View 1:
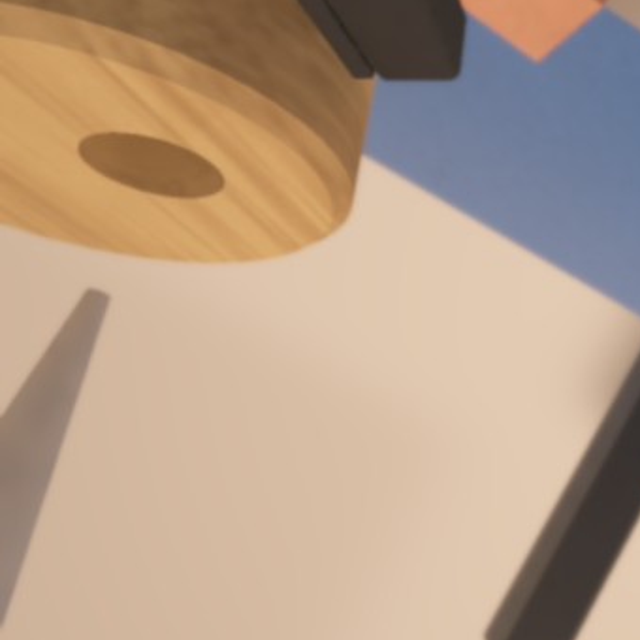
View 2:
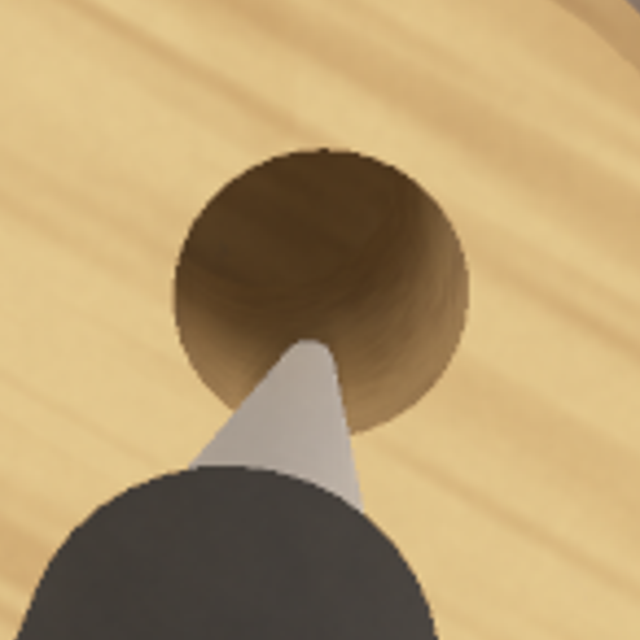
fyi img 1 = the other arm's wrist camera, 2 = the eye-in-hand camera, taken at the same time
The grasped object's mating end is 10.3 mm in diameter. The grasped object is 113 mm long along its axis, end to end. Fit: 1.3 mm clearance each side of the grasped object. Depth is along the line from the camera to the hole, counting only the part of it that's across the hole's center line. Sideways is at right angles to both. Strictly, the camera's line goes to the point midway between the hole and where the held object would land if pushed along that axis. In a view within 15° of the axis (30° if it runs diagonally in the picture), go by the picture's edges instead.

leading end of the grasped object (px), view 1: (98, 293)
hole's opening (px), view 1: (153, 167)
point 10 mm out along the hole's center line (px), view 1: (129, 255)
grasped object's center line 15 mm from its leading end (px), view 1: (25, 442)
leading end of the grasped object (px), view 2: (308, 365)
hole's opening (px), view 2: (321, 294)
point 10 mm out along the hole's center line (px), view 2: (337, 336)
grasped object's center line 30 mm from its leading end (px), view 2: (252, 580)
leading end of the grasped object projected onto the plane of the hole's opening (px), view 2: (286, 302)
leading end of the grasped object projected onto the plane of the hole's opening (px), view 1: (136, 161)
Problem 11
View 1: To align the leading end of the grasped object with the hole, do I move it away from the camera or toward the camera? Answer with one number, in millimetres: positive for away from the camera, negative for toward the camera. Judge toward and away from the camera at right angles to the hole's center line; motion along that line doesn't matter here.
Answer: 0.3
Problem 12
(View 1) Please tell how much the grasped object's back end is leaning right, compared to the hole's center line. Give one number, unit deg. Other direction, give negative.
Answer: -8
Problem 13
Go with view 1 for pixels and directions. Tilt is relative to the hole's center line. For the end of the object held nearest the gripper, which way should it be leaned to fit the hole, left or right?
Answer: right
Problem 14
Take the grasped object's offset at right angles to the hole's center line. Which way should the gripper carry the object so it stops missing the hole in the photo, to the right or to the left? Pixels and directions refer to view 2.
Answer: It should carry it to the right.
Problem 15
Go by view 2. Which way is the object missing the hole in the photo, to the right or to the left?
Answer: It's missing it to the left.
